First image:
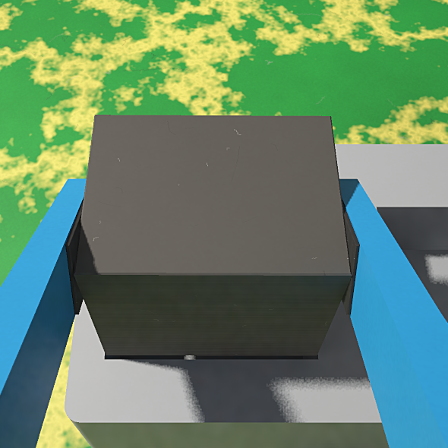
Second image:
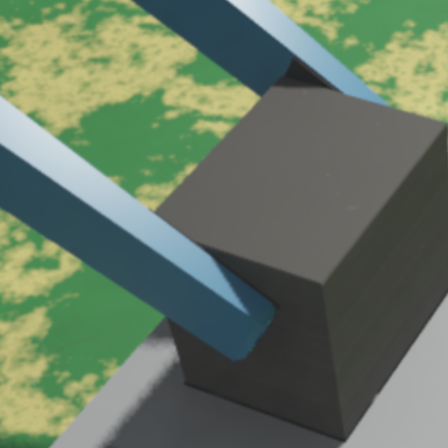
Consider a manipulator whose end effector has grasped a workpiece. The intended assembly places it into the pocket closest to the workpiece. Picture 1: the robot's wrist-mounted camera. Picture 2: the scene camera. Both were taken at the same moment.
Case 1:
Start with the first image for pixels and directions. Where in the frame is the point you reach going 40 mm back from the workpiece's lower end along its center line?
(212, 191)
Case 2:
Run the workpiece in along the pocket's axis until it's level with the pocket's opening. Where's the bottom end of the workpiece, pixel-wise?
(211, 284)
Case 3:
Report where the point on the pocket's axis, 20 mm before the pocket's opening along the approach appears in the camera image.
(211, 246)
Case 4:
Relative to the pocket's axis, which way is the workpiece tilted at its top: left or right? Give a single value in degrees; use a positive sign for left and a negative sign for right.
0
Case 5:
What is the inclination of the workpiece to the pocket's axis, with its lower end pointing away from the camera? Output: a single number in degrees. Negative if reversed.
0
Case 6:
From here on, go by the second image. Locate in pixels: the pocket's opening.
(323, 332)
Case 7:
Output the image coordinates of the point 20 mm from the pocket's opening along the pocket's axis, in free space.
(312, 259)
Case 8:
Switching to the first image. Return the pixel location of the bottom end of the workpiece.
(211, 284)
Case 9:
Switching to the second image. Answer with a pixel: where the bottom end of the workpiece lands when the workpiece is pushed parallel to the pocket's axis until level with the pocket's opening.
(324, 332)
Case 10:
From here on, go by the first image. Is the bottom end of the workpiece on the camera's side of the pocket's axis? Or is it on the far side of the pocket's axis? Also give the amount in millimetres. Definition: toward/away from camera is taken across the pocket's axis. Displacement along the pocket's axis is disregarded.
Far side, 0.2 mm
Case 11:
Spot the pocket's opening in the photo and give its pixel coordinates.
(211, 285)
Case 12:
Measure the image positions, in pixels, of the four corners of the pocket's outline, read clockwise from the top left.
(117, 220), (305, 220), (318, 359), (104, 359)
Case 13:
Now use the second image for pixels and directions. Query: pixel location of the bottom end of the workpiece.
(324, 331)
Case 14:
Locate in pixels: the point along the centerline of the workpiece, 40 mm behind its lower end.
(300, 177)
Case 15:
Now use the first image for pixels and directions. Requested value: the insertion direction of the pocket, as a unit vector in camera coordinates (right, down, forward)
[0.00, 0.52, 0.85]
